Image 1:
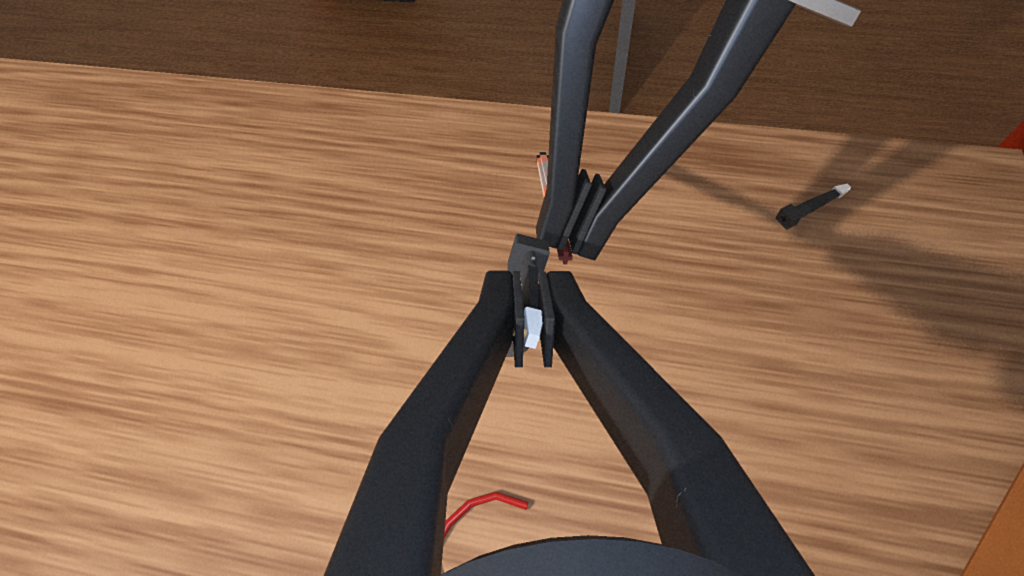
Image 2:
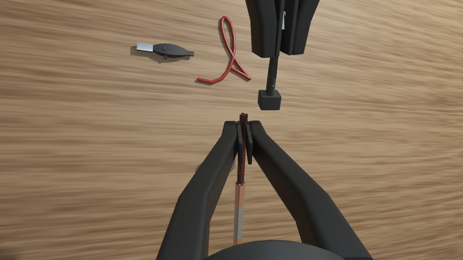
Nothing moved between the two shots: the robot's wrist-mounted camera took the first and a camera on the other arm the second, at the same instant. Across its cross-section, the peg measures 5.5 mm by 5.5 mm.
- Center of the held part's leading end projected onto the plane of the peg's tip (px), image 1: (527, 245)
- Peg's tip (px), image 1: (565, 258)

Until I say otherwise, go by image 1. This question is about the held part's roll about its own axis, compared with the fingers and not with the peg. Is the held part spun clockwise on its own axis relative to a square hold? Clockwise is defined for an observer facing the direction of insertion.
Yes
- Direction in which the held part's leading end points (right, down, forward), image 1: [0.02, -0.45, 0.89]

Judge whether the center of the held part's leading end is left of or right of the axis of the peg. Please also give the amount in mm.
14.3 mm left

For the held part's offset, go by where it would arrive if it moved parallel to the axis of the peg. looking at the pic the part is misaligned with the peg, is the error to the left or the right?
to the left
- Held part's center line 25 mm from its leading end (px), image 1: (529, 281)
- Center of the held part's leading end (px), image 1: (528, 252)
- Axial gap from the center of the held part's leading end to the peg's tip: 6.7 mm
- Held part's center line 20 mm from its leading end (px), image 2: (271, 78)
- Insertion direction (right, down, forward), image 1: [0.00, -0.45, 0.89]
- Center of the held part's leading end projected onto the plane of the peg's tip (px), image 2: (267, 114)
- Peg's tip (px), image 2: (243, 114)
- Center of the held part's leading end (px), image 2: (268, 106)

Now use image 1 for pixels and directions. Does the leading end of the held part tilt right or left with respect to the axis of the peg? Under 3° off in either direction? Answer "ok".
ok

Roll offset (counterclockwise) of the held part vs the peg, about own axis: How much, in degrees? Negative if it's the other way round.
-14

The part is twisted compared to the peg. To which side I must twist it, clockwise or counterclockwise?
Counterclockwise
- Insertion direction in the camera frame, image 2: [-0.01, 0.87, 0.50]

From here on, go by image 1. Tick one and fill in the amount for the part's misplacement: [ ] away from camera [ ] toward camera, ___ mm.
Toward camera, 8.6 mm

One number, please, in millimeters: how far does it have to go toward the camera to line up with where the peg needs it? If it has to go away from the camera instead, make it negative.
-8.6 mm
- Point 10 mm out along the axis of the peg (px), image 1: (568, 269)
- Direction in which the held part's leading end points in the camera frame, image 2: [-0.03, 0.87, 0.49]

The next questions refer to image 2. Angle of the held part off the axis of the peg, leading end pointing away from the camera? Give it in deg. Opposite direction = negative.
-1
